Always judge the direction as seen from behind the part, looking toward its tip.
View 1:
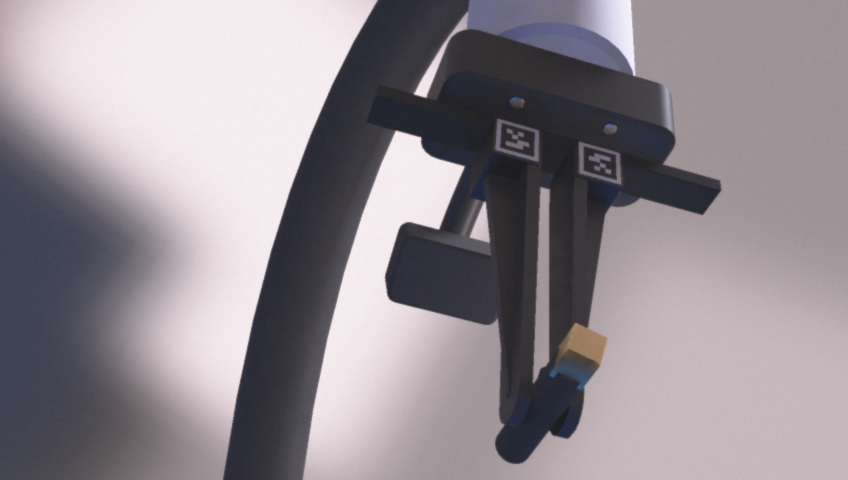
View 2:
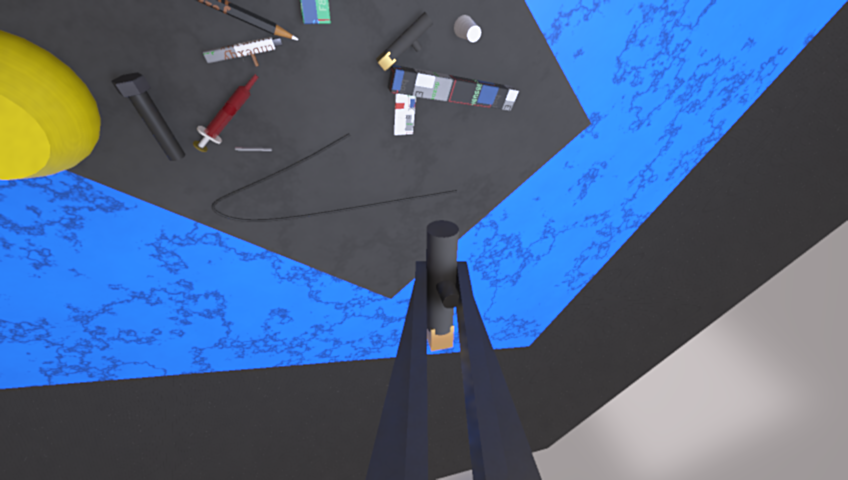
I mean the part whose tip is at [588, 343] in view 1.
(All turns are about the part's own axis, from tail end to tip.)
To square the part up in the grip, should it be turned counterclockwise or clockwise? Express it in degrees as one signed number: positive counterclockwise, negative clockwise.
-14.0

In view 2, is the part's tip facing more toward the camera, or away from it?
away
